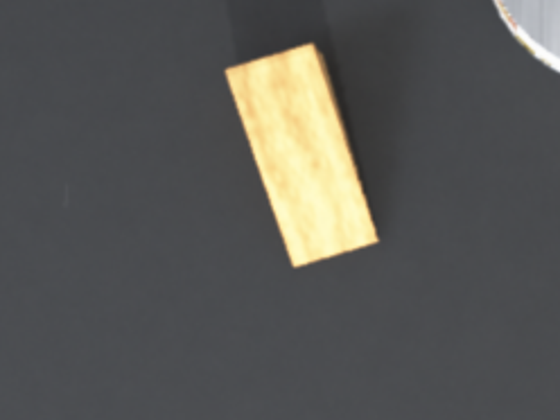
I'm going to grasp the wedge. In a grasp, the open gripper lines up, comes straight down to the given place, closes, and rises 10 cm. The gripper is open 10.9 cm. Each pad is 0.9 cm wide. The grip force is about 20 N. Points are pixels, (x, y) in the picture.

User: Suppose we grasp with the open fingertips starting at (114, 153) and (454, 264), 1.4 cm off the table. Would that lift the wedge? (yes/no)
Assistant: no
